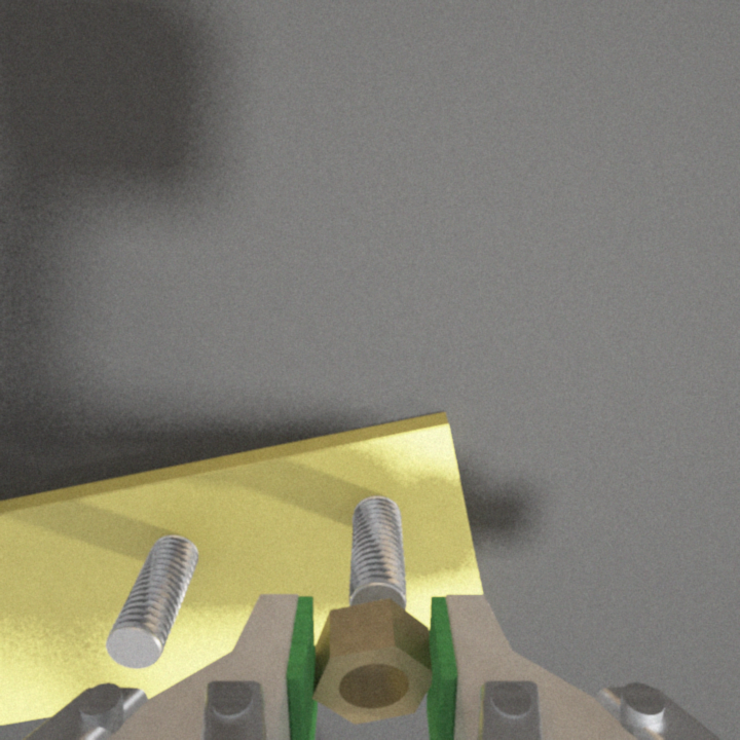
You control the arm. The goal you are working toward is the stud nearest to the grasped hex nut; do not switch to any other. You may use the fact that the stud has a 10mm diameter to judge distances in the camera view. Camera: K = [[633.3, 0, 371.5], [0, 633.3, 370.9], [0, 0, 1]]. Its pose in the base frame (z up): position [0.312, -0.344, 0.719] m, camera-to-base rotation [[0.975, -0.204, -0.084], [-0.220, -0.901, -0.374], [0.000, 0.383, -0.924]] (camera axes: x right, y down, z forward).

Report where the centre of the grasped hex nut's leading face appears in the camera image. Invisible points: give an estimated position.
(370, 636)
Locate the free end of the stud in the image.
(378, 606)
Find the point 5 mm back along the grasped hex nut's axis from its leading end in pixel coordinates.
(372, 665)
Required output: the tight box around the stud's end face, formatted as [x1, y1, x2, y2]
[349, 583, 406, 628]
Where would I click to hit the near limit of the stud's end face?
(378, 583)
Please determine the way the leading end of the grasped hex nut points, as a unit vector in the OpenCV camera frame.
[-0.06, -0.49, 0.87]
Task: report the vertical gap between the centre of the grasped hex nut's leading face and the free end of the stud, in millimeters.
6.8
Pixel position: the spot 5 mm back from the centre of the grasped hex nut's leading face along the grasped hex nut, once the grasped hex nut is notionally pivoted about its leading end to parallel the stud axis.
(370, 662)
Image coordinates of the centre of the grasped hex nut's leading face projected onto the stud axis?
(378, 638)
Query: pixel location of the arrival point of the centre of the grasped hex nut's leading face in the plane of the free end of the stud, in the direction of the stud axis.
(370, 605)
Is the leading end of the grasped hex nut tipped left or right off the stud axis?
Left
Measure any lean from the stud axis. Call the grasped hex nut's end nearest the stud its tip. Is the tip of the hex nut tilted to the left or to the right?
The tip is tilted to the left.
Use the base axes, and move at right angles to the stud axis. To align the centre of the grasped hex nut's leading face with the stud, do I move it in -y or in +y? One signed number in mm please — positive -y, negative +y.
0.5
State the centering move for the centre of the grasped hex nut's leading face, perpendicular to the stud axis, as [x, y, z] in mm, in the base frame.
[1.1, -0.5, 0.0]
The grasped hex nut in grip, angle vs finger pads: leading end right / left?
Left
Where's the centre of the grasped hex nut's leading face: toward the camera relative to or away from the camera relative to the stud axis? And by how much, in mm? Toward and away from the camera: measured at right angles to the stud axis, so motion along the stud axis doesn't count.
0.3 mm toward
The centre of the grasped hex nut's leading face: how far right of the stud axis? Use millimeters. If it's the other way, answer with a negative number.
-1.2
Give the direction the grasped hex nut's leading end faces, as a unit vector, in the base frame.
[-0.03, 0.12, -0.99]
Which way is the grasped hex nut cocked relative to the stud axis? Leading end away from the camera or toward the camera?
Toward
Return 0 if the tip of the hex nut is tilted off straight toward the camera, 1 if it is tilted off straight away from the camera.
0
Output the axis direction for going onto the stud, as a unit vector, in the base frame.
[0.00, 0.00, -1.00]
